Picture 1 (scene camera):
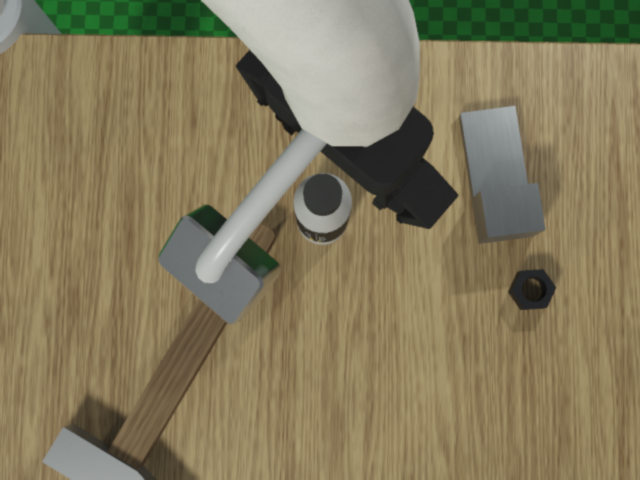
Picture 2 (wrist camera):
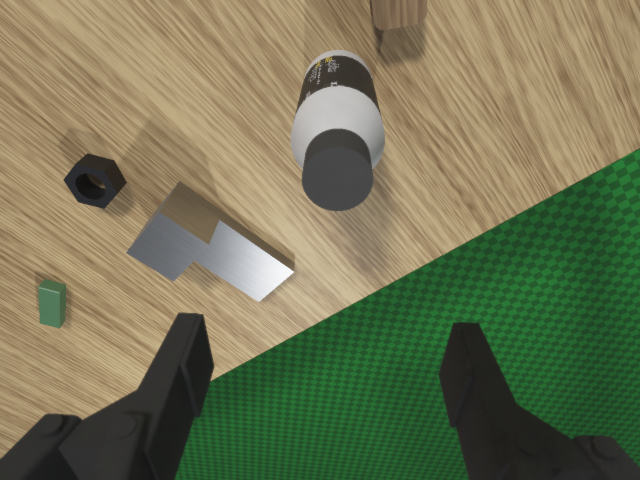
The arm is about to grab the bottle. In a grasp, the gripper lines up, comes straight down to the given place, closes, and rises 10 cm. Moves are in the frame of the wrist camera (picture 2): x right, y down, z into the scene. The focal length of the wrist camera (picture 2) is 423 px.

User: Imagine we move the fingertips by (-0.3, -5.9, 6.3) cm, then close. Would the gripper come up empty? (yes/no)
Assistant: no
